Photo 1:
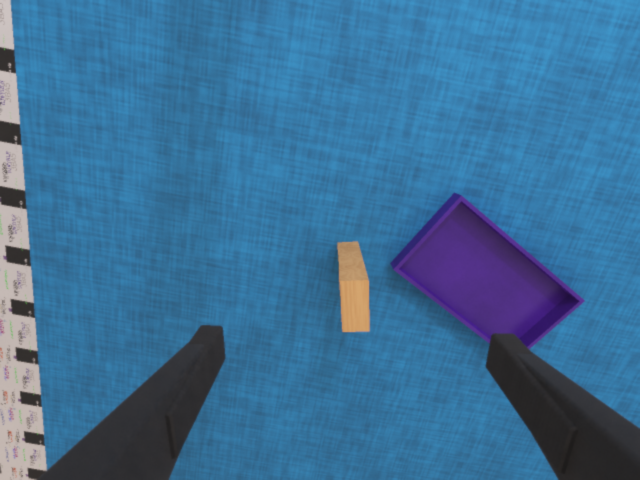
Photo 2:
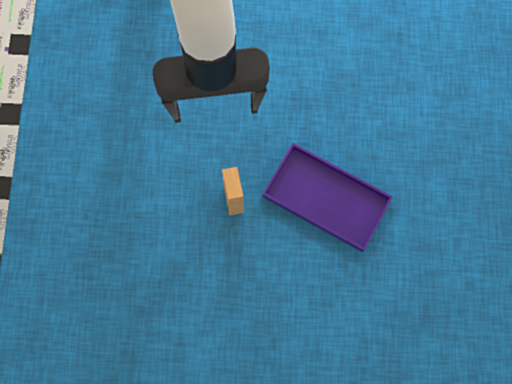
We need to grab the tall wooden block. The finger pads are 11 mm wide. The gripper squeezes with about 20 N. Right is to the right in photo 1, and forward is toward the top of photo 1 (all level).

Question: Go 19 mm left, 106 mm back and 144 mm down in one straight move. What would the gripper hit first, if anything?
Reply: Nothing
